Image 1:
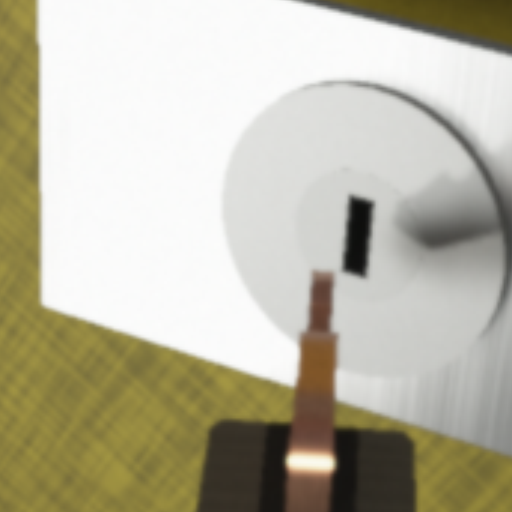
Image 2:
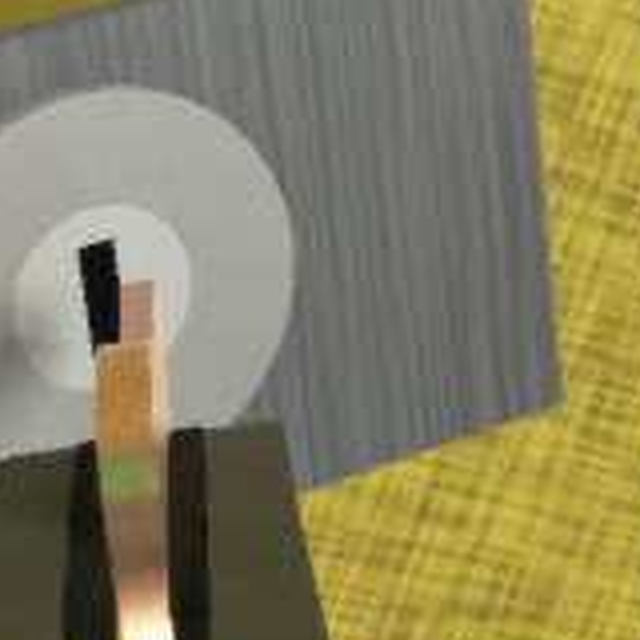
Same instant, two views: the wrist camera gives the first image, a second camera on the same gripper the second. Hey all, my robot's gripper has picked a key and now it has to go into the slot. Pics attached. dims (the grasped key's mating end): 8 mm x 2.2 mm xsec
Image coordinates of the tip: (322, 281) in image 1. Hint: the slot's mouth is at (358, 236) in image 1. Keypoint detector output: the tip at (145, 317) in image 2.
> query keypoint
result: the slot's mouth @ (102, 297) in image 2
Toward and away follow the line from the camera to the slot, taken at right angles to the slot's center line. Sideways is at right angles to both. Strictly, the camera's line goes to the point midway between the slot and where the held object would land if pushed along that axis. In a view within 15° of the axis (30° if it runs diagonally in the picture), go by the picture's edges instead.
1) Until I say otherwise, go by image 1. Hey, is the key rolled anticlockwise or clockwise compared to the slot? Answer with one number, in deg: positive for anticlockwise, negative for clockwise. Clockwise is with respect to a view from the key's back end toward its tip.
+1
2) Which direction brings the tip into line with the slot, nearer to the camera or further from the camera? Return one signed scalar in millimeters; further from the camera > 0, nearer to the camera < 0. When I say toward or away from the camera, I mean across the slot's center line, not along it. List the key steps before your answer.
Image 1: tip at (322, 281), slot at (358, 236)
Image 2: tip at (145, 317), slot at (102, 297)
Let g be the gap along the axis, d the offset away from image 1's camera, and s the offset downward in image 1
s ≈ 0.9 mm
In image 1 it looks 5.4 mm out along the axis: 0.57 g + 0.82 d = 5.4
In image 2 it looks -0.8 mm across the axis (down is positive): -0.97 d + 0.26 s = -0.8
Solving: g = 7.9 mm, d = 1.1 mm
=> -1.1
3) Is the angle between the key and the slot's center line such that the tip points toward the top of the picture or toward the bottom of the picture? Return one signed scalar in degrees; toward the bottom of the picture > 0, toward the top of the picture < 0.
-20
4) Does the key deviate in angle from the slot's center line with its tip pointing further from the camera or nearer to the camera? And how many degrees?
14° further
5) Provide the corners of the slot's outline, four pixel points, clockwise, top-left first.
(348, 193), (375, 200), (367, 279), (341, 271)
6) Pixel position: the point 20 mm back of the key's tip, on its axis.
(315, 394)
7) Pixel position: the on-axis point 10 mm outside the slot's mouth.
(313, 277)
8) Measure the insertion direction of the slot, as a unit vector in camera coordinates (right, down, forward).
[0.43, -0.48, 0.77]
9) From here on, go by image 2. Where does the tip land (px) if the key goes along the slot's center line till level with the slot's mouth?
(99, 281)
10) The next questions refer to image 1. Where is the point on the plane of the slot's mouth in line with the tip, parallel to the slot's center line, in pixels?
(357, 249)
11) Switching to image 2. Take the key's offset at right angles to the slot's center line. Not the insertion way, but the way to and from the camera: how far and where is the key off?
1.1 mm too close to the camera
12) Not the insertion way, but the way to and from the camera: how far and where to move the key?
1.1 mm farther from the camera
